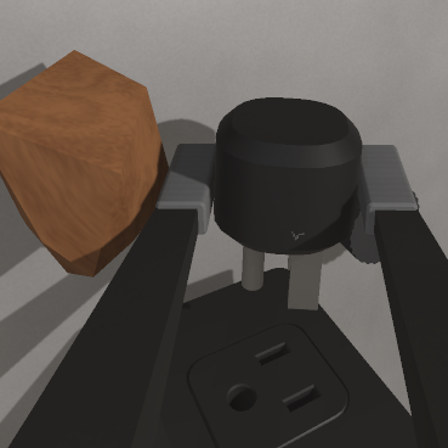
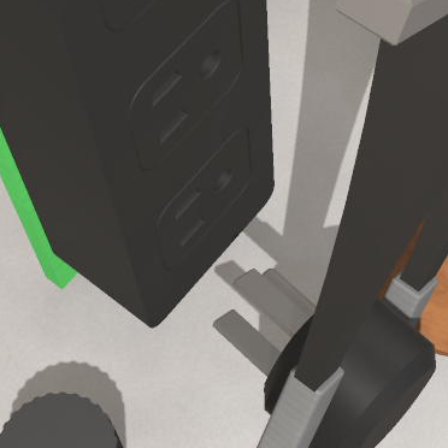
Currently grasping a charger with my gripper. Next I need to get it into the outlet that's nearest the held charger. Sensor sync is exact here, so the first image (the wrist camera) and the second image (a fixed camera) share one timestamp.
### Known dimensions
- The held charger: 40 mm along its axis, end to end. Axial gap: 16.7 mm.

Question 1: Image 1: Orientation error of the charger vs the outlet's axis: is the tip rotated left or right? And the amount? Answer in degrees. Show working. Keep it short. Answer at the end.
Tip at (278, 286)
30 mm back along its center line: (287, 163)
If it were straight, that would be at (278, 168)
The difference has a component of 9.1 px right
At about 4.87 px/mm, that's 9.1 / 4.87 = 1.9 mm
Its back end leans asin(1.9 / 30) = 4° that way, so its tip points left
Final answer: Left, 4°
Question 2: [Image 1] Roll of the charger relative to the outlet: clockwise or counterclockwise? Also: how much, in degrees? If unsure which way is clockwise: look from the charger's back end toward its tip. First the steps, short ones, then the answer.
Across its tip, its midline runs from (241, 284) to (315, 289)
Matched to the outlet, that would run from (245, 297) to (309, 276)
So it's rolled about 30° clockwise
Final answer: Clockwise, 30°
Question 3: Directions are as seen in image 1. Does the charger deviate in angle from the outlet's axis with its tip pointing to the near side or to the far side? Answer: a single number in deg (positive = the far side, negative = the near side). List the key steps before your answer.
If it were straight, the charger would be seen about 48° from end-on
It's seen about 52° from end-on
Its back end leans 52 - 48 = 4° to the far side, so its tip points to the near side
Final answer: -4
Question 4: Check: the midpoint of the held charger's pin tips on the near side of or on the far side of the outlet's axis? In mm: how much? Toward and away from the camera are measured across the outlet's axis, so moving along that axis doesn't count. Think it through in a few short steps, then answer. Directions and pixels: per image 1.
Image 1: tip at (278, 286), outlet at (266, 385)
Image 2: tip at (247, 286), outlet at (206, 199)
Let g be the gap along the axis, d the offset away from image 1's camera, and s the offset to the right in image 1
s ≈ 2.8 mm
In image 1 it looks 18.7 mm out along the axis: 0.64 g + 0.77 d - 0.01 s = 18.7
In image 2 it looks 17.4 mm out along the axis: 0.94 g + 0.23 d - 0.25 s = 17.4
Solving: g = 16.7 mm, d = 10.4 mm
Final answer: Far side, 10.4 mm
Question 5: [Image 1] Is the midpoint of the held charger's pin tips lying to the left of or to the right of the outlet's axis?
Right
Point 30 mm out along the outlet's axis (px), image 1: (264, 271)
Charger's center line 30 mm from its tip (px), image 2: (355, 383)
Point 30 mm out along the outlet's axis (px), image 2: (321, 280)
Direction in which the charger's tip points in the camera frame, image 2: [-0.72, -0.61, 0.32]
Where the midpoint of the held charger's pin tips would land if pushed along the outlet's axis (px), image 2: (186, 242)
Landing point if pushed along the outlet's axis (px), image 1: (278, 344)
